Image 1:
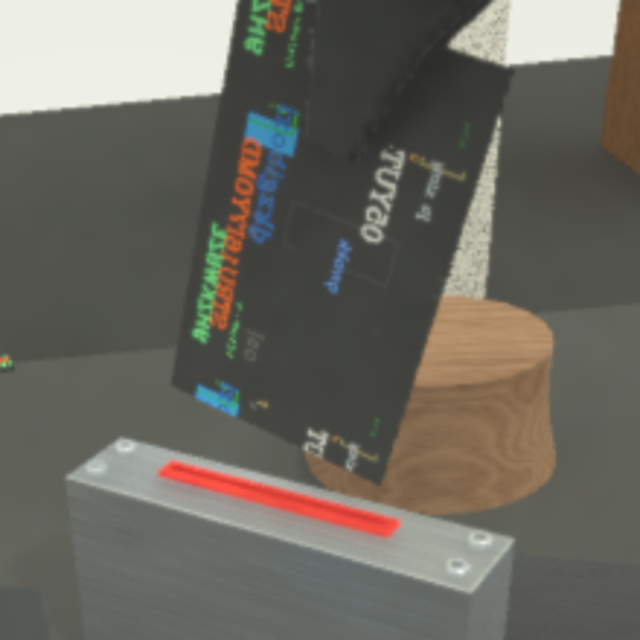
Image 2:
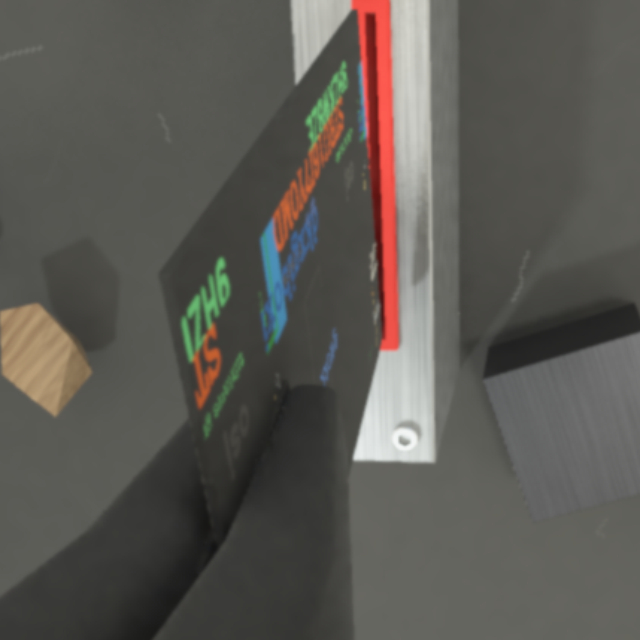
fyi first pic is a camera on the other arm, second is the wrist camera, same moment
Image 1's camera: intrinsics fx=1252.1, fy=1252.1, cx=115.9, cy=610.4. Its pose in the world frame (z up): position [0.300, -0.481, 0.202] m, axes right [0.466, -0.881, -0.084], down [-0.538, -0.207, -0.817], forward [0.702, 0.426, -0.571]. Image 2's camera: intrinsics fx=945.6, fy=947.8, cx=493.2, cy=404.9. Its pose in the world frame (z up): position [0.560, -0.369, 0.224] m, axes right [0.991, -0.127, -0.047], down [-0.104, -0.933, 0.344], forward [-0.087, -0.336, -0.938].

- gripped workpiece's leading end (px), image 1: (272, 433)
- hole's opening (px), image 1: (273, 493)
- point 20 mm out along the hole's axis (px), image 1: (272, 413)
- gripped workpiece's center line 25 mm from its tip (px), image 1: (296, 332)
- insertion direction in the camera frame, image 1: [0.08, 0.82, 0.57]
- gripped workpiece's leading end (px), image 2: (368, 191)
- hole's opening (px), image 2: (375, 185)
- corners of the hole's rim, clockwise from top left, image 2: (364, 15), (376, 15), (385, 337), (375, 337)
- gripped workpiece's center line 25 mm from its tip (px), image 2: (343, 259)
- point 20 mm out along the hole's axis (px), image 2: (354, 202)
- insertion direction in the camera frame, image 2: [0.05, -0.34, 0.94]
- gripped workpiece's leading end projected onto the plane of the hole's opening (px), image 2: (382, 180)
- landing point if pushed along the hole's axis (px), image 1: (273, 490)

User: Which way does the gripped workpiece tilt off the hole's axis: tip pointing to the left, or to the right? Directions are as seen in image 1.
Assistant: left

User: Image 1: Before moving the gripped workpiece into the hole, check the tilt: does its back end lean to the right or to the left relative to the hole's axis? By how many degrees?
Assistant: right, 12.2 degrees

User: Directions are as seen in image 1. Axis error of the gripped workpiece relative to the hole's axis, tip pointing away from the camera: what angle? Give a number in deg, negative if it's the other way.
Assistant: 5.7

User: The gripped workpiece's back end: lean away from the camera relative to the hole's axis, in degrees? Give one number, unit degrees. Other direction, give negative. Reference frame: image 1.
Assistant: -5.7

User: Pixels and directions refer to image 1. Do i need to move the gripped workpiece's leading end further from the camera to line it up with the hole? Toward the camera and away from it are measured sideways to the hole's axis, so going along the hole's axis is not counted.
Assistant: no

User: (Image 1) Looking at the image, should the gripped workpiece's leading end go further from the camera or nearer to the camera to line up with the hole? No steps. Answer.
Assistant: nearer

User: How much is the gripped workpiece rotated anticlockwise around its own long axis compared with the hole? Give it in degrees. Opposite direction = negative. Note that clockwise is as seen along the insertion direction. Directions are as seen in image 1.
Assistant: 0.0

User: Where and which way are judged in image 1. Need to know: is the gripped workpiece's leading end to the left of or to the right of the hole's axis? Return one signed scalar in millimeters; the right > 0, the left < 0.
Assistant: -0.1

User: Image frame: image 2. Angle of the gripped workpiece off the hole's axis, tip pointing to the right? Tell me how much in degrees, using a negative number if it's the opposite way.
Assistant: -1.2

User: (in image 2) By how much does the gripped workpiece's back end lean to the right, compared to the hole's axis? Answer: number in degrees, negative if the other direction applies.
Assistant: 1.2
